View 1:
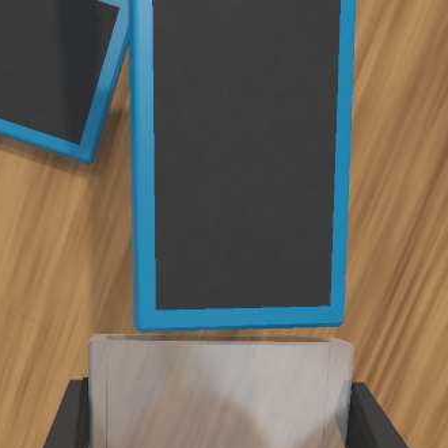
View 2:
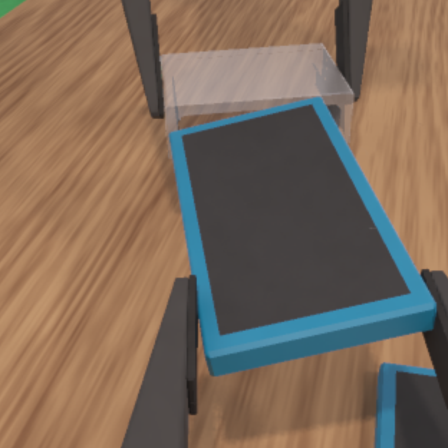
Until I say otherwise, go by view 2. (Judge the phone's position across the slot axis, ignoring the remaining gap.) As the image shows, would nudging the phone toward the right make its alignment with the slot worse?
No
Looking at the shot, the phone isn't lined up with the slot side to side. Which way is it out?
Left
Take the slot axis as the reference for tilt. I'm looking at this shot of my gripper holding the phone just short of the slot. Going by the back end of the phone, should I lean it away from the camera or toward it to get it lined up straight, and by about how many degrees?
Toward the camera, 2.3°
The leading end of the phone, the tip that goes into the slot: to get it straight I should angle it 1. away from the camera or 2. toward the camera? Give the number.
1
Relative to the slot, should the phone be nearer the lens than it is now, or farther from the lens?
Farther
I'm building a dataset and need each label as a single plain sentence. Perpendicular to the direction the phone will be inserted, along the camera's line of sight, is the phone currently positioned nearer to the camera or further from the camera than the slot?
It is positioned nearer to the camera.
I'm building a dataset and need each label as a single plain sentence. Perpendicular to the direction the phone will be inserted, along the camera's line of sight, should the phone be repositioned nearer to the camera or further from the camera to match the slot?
It should be repositioned further from the camera.
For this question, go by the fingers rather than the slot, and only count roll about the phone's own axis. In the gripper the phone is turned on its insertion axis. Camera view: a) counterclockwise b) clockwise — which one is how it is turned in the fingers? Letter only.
a
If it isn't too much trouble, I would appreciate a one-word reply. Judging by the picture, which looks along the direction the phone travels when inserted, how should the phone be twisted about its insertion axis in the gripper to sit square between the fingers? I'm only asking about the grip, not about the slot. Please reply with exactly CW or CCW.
CW
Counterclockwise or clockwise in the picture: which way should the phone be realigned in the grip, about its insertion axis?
clockwise
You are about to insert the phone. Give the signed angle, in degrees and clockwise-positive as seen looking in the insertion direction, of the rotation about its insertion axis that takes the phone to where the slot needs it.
+9.4°
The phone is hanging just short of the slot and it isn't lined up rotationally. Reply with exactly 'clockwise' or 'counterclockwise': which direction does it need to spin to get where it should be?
clockwise
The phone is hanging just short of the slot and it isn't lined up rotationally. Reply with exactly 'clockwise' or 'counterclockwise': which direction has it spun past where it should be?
counterclockwise
